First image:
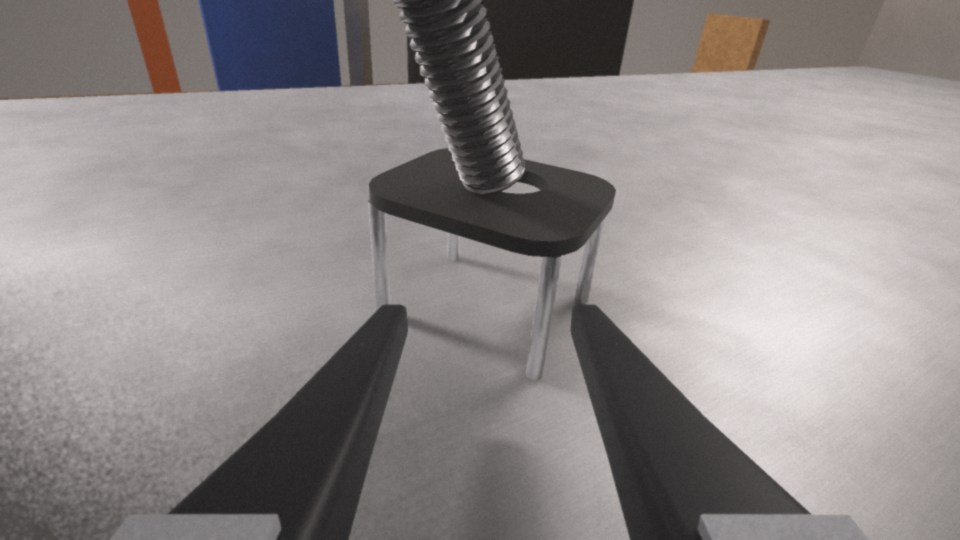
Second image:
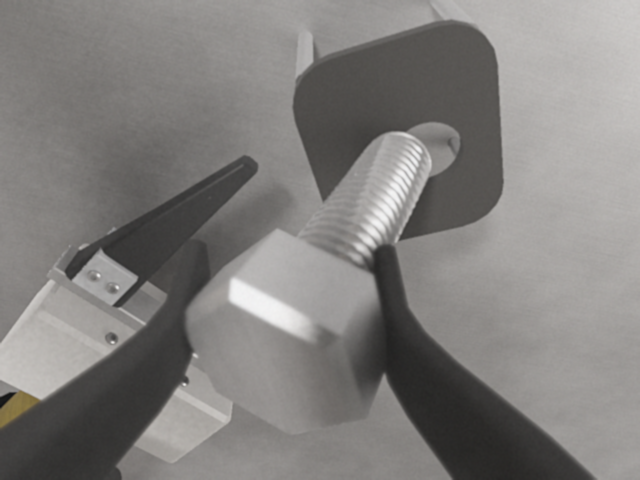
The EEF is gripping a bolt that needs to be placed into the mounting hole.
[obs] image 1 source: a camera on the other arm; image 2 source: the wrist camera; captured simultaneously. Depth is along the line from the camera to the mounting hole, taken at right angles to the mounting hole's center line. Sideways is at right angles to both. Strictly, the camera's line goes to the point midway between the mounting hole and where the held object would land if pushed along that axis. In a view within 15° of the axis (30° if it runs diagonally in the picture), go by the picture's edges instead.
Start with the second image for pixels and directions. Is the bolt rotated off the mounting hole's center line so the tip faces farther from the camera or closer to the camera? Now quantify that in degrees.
Farther, 12.6°
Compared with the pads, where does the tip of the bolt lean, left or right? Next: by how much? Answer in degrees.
Right, 24.4°
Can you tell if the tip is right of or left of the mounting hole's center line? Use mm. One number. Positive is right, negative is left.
-8
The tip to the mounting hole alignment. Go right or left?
Right
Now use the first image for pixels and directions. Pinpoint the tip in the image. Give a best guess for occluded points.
(493, 174)
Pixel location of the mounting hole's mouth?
(513, 180)
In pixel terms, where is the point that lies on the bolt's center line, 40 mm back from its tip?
(451, 40)
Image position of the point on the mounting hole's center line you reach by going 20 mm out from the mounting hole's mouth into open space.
(519, 115)
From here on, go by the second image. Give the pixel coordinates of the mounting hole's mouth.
(427, 155)
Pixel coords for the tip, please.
(398, 162)
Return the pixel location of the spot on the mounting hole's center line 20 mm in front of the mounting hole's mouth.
(442, 192)
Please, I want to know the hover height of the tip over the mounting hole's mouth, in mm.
4 mm
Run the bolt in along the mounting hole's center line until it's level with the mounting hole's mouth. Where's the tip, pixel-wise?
(396, 155)
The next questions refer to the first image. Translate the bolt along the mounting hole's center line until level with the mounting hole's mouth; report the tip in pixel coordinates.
(492, 186)
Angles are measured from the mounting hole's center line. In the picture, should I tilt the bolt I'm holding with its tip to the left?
Yes
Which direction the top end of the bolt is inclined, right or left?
It is inclined to the left.
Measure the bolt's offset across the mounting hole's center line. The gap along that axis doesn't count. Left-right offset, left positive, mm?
6 mm
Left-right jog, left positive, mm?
-6 mm
